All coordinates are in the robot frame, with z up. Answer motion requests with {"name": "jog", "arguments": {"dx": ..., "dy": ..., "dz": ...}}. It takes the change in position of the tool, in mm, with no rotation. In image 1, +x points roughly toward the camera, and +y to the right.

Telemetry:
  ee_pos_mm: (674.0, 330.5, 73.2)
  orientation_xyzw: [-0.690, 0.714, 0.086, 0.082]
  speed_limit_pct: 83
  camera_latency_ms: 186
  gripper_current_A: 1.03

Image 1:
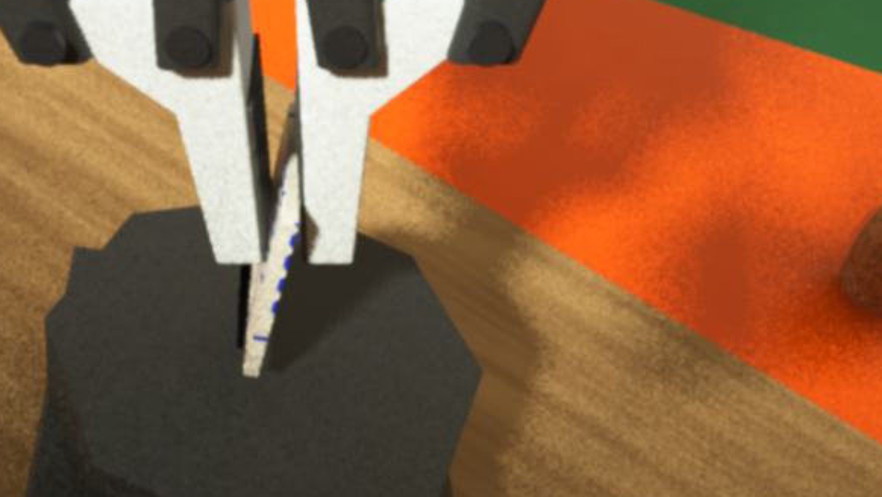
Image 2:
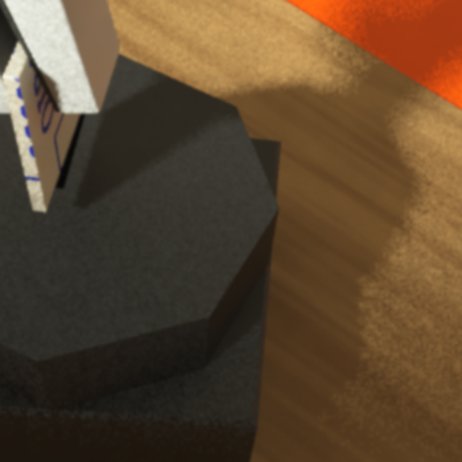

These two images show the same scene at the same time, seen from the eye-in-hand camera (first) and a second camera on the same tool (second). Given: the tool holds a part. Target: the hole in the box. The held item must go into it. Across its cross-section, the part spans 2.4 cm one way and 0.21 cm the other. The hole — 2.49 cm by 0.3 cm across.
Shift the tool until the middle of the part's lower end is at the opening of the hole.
{"name": "jog", "arguments": {"dx": -10.0, "dy": -0.5, "dz": -5.6}}
